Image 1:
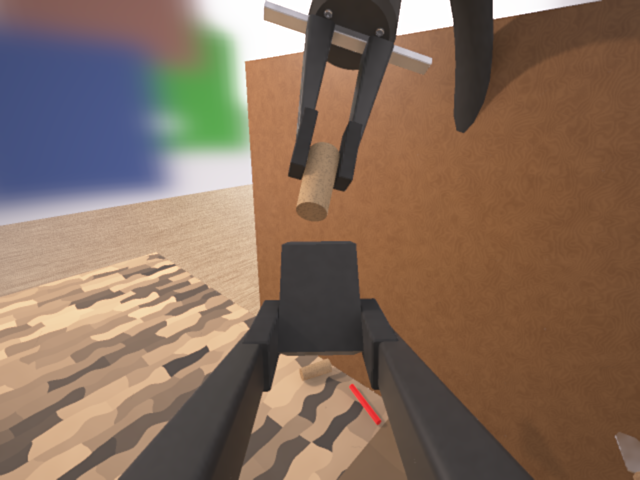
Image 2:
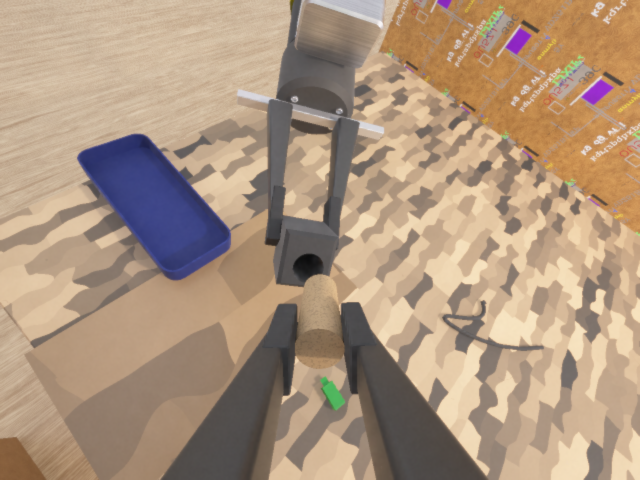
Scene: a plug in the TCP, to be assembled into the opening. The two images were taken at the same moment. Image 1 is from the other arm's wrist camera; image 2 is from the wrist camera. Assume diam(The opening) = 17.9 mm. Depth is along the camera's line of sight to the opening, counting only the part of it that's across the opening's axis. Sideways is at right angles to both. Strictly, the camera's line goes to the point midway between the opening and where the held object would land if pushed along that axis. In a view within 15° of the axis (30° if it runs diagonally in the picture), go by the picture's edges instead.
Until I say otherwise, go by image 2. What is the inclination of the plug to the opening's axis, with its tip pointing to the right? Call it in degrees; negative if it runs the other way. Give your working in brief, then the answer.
Tip at (320, 288)
30 mm back along its center line: (319, 328)
If it were straight, that would be at (334, 320)
The difference has a component of 16.8 px to the left
At about 2.52 px/mm, that's 16.8 / 2.52 = 6.7 mm
Its rear end leans asin(6.7 / 30) = 13° that way, so its tip points to the right
Answer: 13

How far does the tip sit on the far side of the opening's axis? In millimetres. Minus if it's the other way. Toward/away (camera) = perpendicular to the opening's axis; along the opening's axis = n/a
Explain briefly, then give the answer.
Image 2: tip at (320, 288), opening at (308, 268)
Image 1: tip at (311, 212), opening at (316, 256)
Let g be the gap along the axis, d the offset away from image 2's camera, and s the offset to the right in image 2
s ≈ 1.3 mm
In image 2 it looks 11.6 mm out along the axis: 0.39 g + 0.92 d - 0.01 s = 11.6
In image 1 it looks 22.4 mm out along the axis: 0.94 g - 0.29 d + 0.19 s = 22.4
Solving: g = 24.3 mm, d = 2.3 mm
Answer: 2.3

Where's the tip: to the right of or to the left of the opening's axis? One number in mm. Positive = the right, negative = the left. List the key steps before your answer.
Tip at (320, 288), opening at (308, 268)
Gap along the axis ≈ 24.4 mm
Pushed straight in, it lands at (312, 270)
Its miss has a component of 2.3 px to the right
Scale that way ≈ 1.76 px/mm
Offset = 2.3 / 1.76 = 1.3 mm
Answer: 1.3
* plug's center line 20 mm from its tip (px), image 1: (317, 182)
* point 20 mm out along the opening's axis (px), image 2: (314, 282)
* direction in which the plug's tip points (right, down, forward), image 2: [0.01, -0.37, 0.93]
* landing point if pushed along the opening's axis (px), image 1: (311, 257)
